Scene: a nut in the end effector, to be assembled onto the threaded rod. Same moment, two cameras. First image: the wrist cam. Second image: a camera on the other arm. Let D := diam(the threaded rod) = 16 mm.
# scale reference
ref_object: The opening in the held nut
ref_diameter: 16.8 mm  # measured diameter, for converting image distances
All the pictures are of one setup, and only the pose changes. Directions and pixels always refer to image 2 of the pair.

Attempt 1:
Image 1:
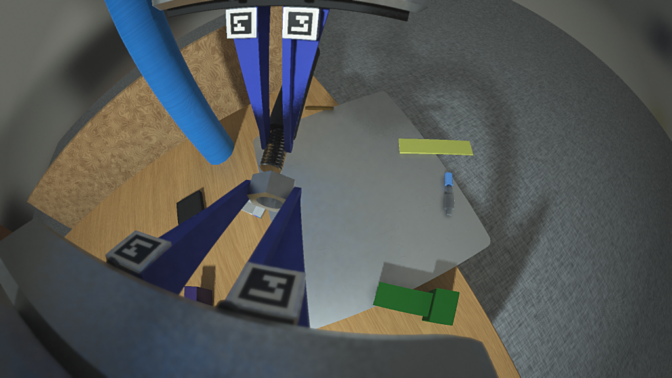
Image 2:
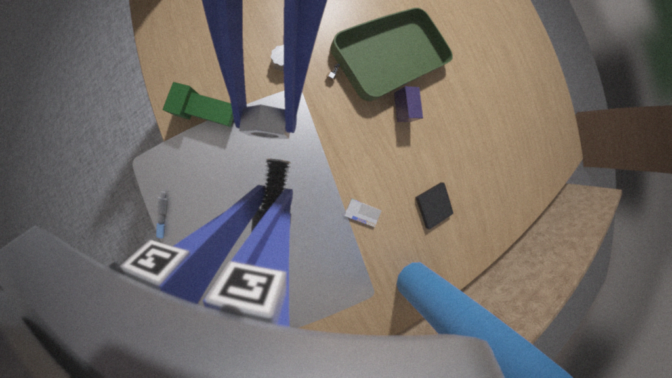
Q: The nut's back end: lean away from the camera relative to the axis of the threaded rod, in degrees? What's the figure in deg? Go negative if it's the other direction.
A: -2
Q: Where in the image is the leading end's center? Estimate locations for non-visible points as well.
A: (264, 135)
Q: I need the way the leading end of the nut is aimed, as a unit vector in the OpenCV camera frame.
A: [-0.12, 0.99, 0.04]
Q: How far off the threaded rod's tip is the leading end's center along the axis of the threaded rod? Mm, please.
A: 12.4 mm

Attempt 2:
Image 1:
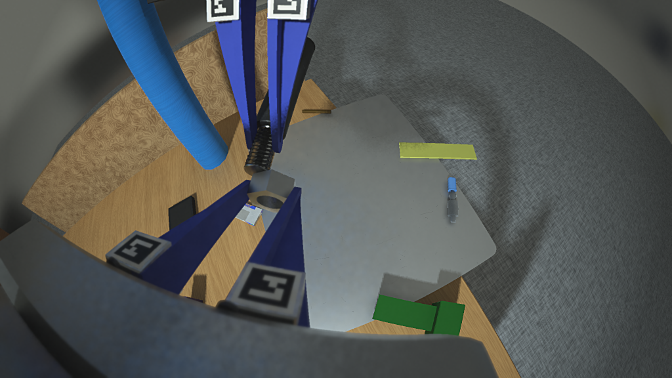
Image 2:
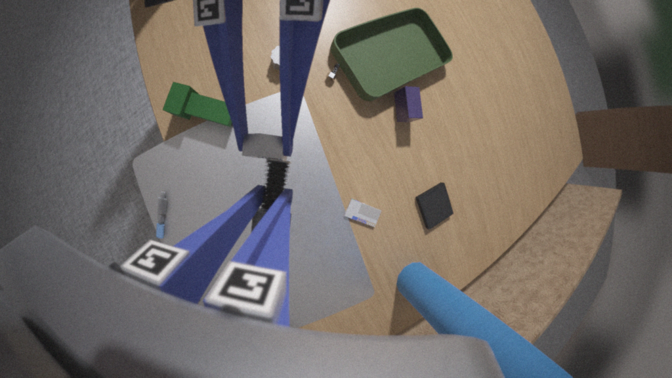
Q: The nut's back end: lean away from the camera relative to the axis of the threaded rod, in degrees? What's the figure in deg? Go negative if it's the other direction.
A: -4
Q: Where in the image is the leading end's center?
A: (264, 158)
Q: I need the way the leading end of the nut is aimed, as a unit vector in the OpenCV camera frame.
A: [-0.11, 0.99, 0.07]
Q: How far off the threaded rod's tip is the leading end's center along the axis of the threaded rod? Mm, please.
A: 1.2 mm

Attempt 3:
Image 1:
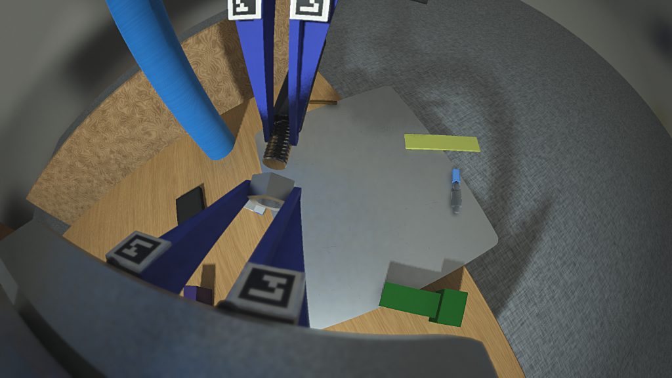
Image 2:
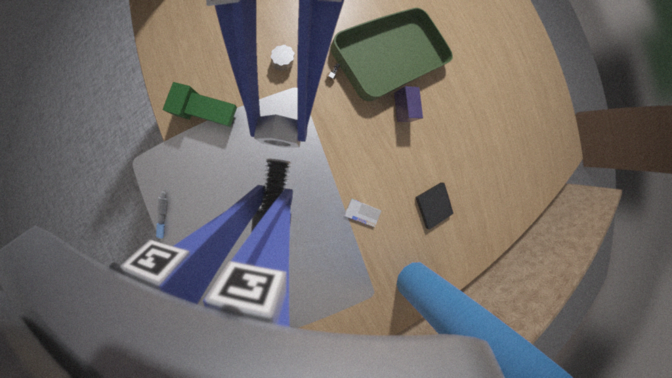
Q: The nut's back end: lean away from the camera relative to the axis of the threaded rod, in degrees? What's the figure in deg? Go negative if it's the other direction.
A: 1
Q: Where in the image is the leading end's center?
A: (277, 143)
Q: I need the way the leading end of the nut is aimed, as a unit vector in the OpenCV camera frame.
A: [-0.13, 0.99, -0.02]
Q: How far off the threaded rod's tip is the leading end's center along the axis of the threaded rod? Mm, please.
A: 10.6 mm
